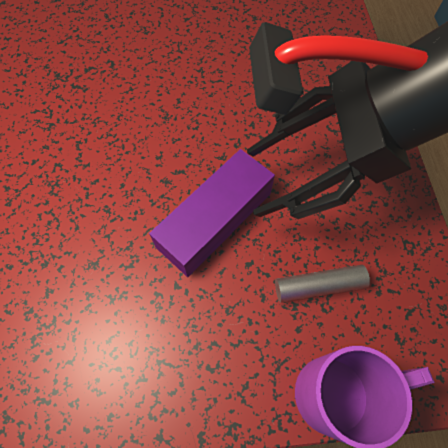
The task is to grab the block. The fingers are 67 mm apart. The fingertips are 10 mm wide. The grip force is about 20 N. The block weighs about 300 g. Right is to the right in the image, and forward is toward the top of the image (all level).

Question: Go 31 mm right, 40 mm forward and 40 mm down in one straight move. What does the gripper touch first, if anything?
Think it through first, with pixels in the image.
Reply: Path of the gripper's tip: (253, 182) to (275, 169)
Height above the table: 67 mm to 27 mm
Nothing is in the way.
Answer: Nothing
